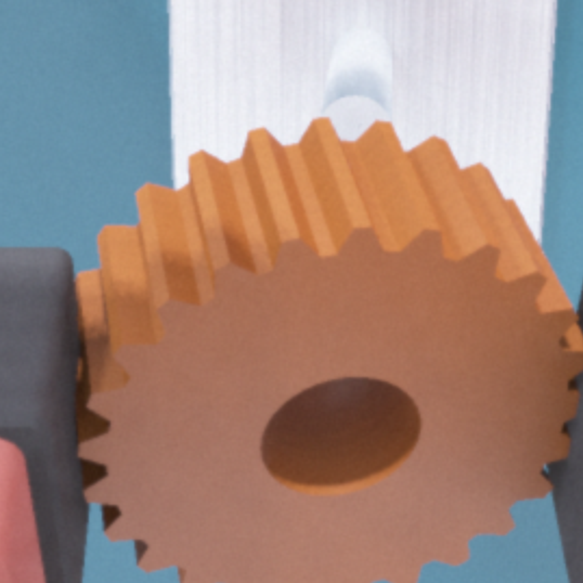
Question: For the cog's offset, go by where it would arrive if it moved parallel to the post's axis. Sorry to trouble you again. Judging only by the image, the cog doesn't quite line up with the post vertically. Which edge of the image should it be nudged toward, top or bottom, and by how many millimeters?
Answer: Bottom, 4 mm
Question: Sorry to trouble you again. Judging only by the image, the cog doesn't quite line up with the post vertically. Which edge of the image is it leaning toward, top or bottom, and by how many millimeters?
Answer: Top, 4 mm
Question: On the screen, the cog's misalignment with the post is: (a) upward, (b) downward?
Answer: (a) upward
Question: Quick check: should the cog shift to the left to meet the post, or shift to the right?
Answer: It should shift to the right.
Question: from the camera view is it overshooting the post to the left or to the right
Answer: to the left
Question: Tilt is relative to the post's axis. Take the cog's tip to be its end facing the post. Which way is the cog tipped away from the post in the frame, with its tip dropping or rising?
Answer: rising
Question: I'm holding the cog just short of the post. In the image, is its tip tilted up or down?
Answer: Up
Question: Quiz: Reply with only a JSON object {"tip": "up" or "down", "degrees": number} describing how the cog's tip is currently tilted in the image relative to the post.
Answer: {"tip": "up", "degrees": 18}
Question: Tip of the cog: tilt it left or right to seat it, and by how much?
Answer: Right by 14°
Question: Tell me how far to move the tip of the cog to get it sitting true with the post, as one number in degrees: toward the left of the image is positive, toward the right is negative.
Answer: -14°
